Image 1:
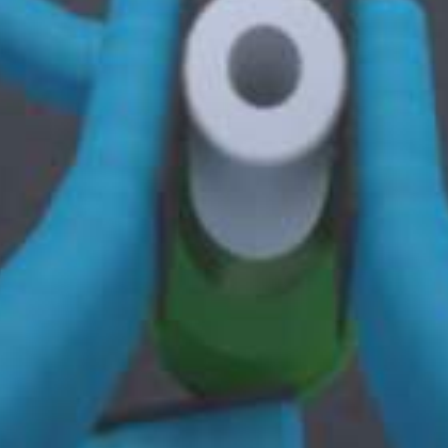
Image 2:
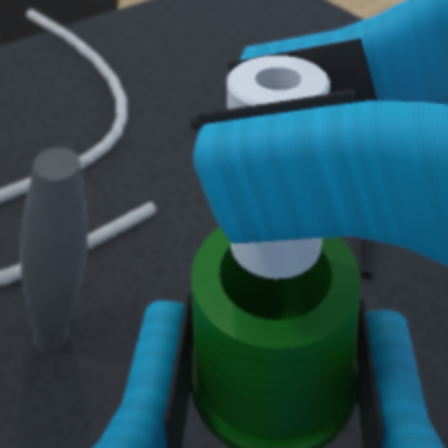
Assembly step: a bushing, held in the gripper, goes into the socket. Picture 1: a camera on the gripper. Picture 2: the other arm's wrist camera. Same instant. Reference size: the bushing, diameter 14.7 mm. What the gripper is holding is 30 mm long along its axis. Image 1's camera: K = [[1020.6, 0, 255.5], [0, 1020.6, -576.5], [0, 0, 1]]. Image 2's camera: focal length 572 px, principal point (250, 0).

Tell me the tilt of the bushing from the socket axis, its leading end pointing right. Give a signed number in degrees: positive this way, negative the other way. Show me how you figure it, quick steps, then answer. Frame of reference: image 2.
Leading end at (275, 241)
30 mm back along its center line: (278, 79)
If it were straight, that would be at (278, 79)
The difference has a component of 0.0 px right
At about 6.97 px/mm, that's 0.0 / 6.97 = 0.0 mm
Its tail end leans asin(0.0 / 30) = 0° that way
=> 0
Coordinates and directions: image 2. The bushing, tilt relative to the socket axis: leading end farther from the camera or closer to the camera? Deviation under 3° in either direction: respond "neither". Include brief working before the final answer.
If it were straight, the bushing would be seen about 45° from end-on
It's seen about 45° from end-on
Its tail end leans 45 - 45 = 0°
=> neither
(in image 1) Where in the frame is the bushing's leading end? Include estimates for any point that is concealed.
(258, 173)
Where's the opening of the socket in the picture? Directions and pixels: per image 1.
(257, 191)
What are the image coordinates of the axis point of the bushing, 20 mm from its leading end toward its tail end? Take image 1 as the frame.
(262, 106)
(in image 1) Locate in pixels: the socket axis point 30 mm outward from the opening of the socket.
(263, 92)
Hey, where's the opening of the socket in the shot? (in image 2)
(275, 270)
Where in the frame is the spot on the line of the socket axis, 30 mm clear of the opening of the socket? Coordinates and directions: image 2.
(277, 117)
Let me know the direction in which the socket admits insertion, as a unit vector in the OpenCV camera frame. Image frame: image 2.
[0.00, 0.93, 0.37]
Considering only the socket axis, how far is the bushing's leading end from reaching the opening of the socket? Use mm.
6.3 mm
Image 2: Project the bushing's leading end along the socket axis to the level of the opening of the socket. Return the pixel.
(275, 270)
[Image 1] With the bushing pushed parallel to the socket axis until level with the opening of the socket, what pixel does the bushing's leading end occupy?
(257, 191)
